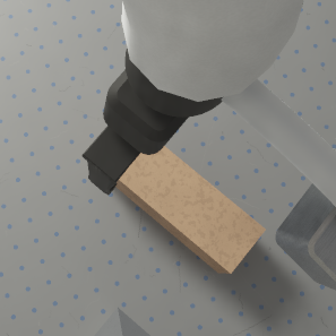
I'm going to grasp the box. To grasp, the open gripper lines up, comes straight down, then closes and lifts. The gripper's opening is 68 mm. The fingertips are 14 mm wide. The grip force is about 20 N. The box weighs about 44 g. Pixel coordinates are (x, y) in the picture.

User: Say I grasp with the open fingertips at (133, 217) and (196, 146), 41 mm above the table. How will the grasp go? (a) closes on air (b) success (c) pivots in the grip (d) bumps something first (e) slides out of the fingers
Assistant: a
